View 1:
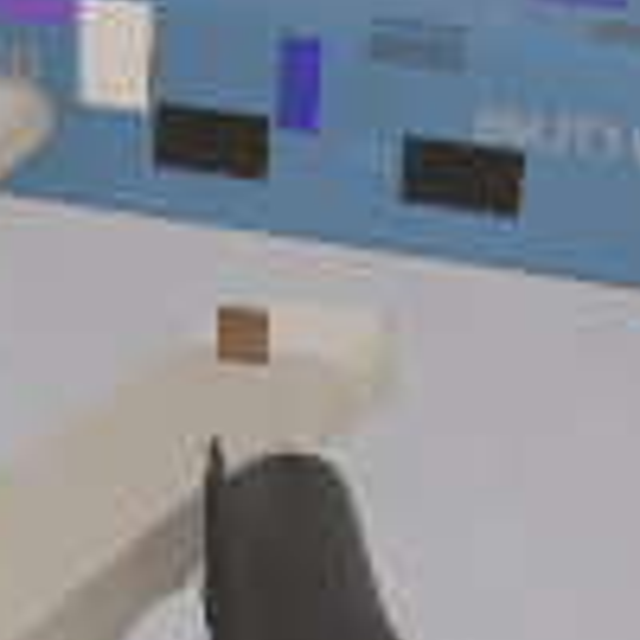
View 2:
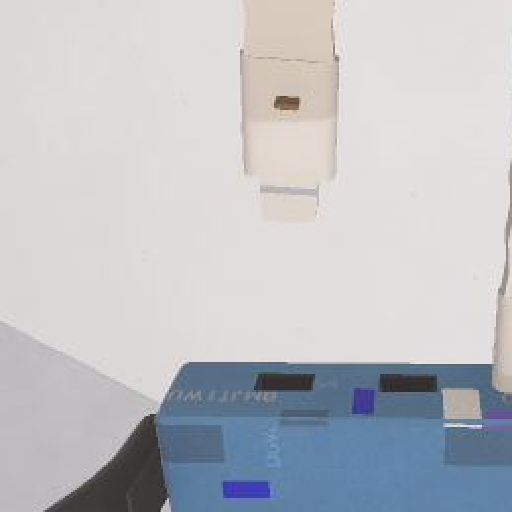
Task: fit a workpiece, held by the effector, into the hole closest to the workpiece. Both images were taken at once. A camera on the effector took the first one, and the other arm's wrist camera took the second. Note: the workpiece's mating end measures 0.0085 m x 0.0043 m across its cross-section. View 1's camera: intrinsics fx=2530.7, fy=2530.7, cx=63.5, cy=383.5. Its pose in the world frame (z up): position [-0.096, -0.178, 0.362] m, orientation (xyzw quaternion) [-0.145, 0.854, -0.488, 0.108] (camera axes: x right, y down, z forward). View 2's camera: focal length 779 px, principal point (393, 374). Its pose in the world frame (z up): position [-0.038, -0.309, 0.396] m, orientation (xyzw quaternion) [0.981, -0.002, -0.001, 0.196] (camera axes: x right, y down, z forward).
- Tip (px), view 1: (337, 330)
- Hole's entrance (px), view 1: (460, 176)
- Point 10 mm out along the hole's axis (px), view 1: (432, 214)
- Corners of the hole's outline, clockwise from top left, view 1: (407, 140), (520, 155), (514, 213), (403, 197)
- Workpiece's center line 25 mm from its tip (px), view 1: (206, 433)
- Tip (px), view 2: (289, 217)
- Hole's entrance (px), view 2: (285, 382)
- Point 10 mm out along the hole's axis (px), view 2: (280, 330)
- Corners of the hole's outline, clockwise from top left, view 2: (260, 374), (313, 375), (310, 389), (256, 389)
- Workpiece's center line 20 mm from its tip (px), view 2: (289, 86)
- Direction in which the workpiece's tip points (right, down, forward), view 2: [-0.08, 0.82, 0.56]
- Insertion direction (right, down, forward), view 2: [0.00, 0.87, 0.50]
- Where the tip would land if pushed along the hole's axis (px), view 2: (301, 372)
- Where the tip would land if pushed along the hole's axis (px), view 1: (428, 210)
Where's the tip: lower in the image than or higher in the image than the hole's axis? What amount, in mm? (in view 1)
3.2 mm lower
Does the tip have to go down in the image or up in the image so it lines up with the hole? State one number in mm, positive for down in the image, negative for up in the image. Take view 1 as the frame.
-3.2
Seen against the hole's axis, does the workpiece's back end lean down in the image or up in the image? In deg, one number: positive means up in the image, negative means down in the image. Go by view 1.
4.4
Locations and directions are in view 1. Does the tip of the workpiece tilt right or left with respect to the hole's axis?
Right
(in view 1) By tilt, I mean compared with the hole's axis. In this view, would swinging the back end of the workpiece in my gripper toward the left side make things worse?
Yes
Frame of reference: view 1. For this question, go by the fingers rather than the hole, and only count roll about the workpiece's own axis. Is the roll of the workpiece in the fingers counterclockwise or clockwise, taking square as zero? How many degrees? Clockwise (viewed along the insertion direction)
0.2 degrees counterclockwise
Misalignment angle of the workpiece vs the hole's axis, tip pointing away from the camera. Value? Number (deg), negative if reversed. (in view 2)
5.1
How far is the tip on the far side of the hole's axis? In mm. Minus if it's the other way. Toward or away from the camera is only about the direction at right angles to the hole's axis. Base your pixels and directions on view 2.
2.8
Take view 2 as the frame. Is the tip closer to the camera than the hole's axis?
No
